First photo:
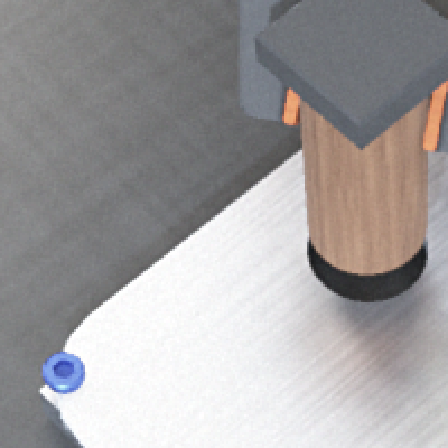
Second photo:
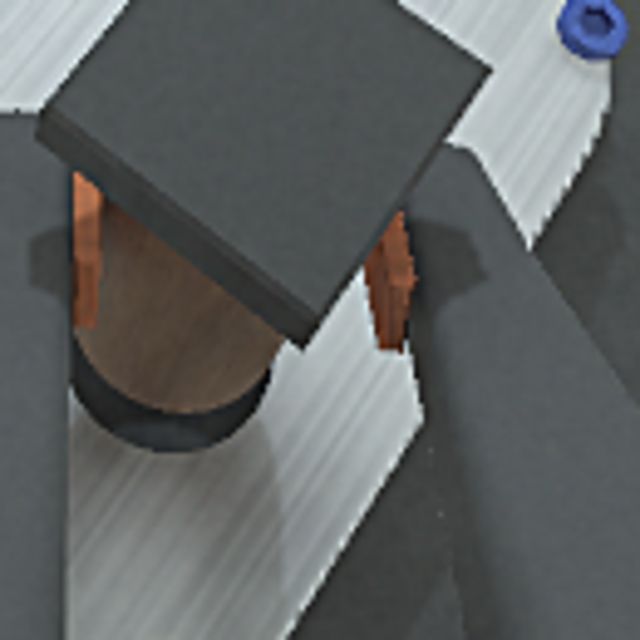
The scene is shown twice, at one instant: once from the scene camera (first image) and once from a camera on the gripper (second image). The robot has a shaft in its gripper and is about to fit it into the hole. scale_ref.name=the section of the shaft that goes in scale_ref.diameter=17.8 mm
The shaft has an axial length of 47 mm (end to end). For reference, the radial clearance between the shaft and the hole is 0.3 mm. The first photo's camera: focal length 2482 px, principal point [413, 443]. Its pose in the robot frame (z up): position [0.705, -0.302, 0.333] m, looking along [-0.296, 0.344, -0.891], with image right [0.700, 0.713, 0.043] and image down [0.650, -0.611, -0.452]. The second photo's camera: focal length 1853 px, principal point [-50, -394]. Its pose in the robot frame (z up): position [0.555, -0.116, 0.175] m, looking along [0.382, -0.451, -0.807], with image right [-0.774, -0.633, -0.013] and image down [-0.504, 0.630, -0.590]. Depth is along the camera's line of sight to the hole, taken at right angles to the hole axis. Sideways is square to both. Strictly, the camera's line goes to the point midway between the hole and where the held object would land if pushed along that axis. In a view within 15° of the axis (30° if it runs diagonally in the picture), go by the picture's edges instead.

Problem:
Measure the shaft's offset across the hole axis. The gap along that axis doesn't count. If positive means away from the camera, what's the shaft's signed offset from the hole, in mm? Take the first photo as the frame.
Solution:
-1 mm

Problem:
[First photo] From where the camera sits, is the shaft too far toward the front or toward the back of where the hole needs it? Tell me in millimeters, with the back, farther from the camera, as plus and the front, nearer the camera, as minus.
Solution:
-1 mm

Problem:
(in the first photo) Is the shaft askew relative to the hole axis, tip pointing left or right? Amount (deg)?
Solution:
2° right
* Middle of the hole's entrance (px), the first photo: [367, 249]
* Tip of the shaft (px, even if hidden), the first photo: [367, 228]
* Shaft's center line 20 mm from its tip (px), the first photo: [365, 152]
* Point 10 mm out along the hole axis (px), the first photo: [369, 214]
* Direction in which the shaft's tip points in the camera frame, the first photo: [0.00, 0.46, 0.89]
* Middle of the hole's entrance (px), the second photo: [166, 336]
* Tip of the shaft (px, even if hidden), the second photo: [173, 301]
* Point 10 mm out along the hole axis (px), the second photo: [176, 303]
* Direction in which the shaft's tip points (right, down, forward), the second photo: [-0.03, 0.58, 0.81]
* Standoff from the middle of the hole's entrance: 7 mm
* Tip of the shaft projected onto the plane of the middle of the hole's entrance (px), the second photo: [166, 326]
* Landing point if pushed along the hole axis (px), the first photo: [366, 254]

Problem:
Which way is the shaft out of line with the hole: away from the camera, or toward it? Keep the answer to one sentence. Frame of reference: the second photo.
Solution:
It is out of line away from the camera.

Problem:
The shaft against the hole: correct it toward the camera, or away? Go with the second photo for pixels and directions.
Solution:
toward the camera
